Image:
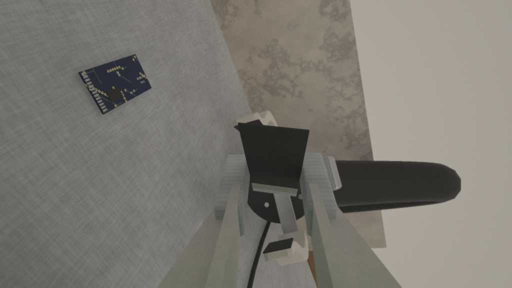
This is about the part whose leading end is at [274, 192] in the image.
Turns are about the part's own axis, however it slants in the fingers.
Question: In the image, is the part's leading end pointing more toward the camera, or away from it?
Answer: Away

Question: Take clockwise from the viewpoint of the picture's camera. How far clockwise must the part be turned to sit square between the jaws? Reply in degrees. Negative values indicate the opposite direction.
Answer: -9
